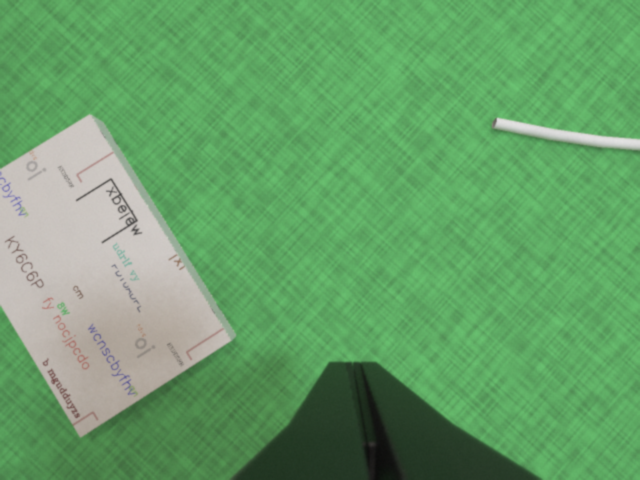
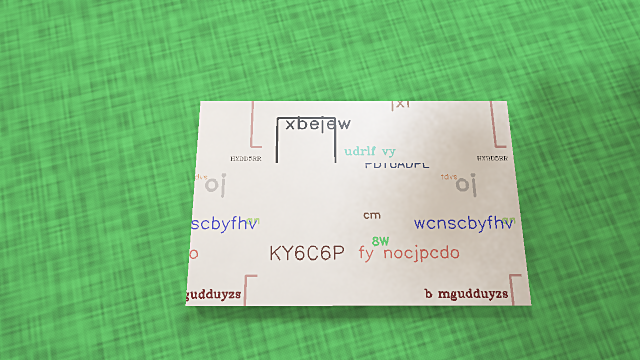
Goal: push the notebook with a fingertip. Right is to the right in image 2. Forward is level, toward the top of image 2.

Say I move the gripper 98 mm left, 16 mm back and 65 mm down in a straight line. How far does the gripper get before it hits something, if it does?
All the way
